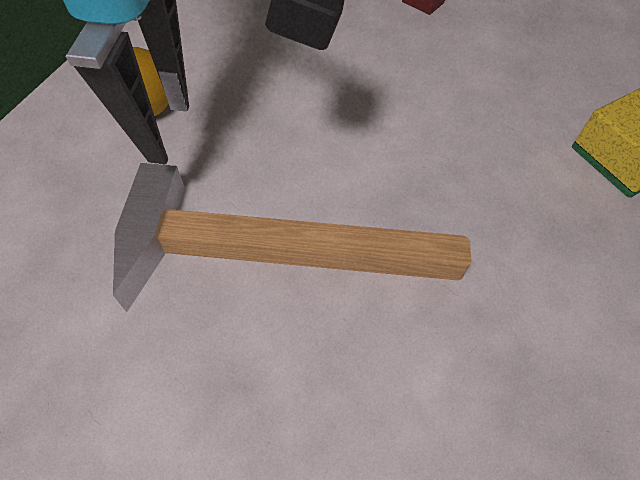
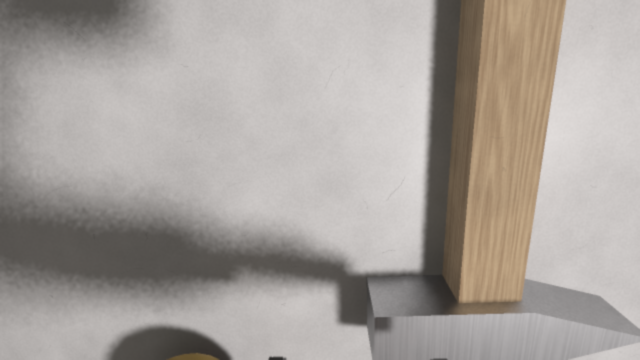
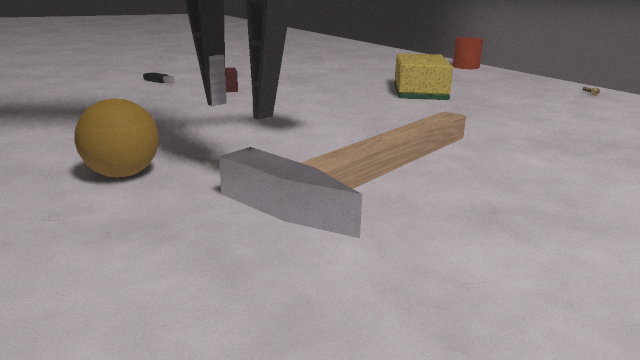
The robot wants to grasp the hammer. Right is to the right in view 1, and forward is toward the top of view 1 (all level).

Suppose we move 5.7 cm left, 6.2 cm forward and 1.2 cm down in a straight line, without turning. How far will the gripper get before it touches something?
About 4.2 cm
